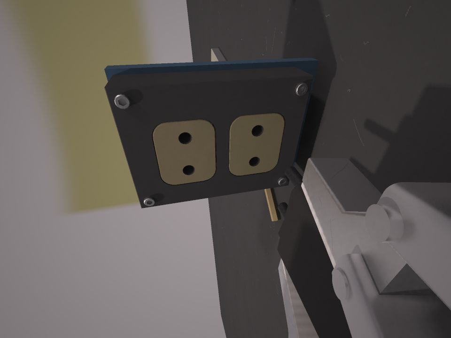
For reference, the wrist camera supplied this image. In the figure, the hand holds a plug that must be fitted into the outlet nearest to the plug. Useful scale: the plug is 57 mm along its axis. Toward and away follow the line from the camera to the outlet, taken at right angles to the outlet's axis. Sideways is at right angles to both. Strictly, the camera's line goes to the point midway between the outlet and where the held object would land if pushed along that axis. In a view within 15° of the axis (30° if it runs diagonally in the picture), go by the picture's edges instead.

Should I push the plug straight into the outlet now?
Yes. It's lined up and straight, so guide it straight in.
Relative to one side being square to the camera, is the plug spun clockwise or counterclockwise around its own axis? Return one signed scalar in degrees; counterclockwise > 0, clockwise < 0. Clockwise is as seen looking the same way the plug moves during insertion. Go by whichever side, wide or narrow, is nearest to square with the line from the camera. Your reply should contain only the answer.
-34
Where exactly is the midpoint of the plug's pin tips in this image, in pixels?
[285, 188]
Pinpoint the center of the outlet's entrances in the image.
[256, 146]
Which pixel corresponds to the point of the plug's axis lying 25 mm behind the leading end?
[319, 238]
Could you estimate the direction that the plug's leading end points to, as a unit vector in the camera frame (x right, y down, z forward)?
[-0.23, -0.58, 0.78]
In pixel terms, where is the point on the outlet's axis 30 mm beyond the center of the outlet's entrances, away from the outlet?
[279, 181]
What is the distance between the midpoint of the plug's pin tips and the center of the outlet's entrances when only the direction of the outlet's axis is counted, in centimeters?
3.5 cm
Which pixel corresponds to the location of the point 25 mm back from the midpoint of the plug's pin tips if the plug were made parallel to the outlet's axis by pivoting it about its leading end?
[319, 238]
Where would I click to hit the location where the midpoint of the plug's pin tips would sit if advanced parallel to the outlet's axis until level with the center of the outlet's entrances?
[256, 146]
